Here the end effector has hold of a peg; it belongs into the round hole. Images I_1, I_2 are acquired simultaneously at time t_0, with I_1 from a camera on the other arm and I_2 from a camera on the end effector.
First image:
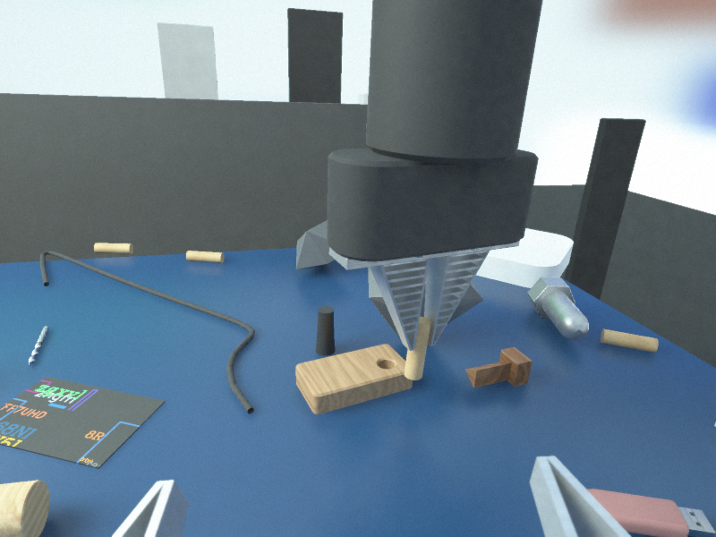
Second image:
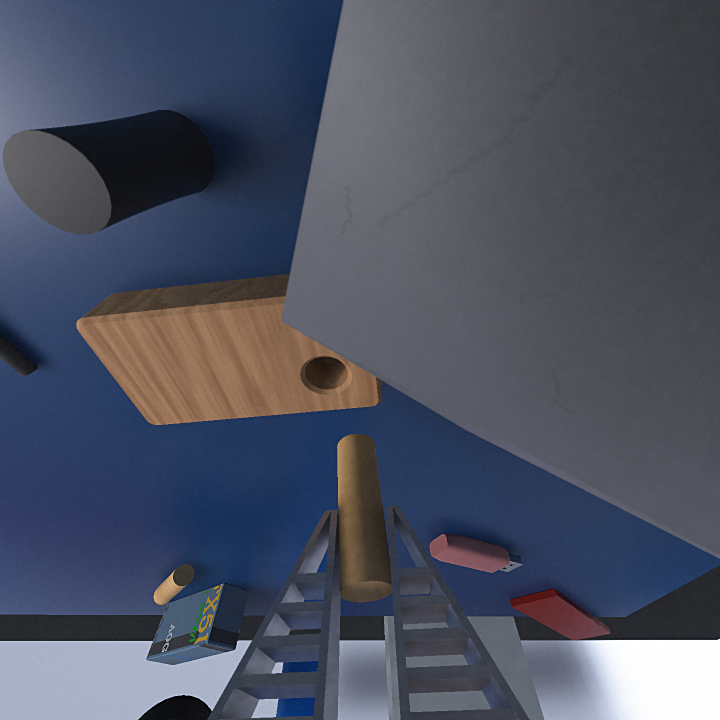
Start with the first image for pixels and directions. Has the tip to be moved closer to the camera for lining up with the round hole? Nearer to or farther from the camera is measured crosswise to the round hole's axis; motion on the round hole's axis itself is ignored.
No
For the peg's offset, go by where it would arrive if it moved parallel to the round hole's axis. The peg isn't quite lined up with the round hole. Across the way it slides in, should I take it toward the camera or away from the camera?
away
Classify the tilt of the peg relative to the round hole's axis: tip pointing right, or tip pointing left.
Left
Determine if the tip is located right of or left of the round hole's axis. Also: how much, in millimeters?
Right, 17.2 mm
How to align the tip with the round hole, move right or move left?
Left
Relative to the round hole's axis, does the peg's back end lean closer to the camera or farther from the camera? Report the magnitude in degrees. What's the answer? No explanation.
Farther, 3°
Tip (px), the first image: (413, 375)
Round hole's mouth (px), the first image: (386, 363)
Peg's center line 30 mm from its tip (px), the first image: (419, 331)
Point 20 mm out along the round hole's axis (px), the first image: (388, 336)
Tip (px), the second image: (356, 446)
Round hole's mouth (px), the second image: (326, 376)
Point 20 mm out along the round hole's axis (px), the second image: (318, 437)
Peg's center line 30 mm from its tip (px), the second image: (364, 555)
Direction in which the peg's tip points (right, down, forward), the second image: [-0.08, -0.60, 0.79]
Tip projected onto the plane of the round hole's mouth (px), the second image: (356, 433)
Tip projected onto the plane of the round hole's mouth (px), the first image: (412, 381)
